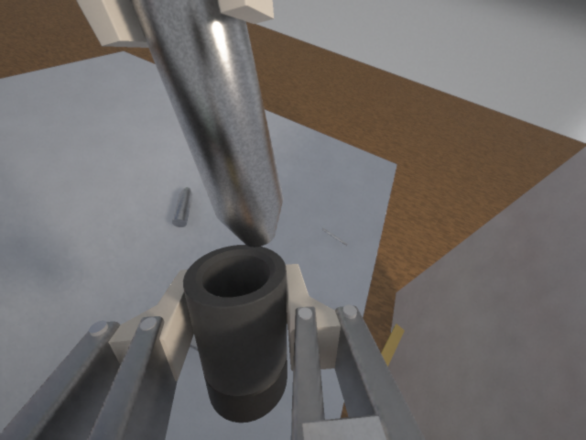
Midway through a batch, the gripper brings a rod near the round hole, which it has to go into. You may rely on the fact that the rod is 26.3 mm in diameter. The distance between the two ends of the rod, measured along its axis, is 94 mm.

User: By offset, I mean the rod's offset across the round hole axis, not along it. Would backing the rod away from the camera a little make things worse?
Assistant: Yes
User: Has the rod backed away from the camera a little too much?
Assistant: Yes
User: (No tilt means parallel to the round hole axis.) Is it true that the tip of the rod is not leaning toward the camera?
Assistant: Yes
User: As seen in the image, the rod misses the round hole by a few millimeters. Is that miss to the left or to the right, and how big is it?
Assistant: To the right, 10.3 mm
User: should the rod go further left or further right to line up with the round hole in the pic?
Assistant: further left
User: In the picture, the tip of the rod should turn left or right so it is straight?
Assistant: left
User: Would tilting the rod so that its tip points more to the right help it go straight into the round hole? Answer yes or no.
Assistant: no
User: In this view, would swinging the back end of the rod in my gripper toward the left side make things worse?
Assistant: Yes
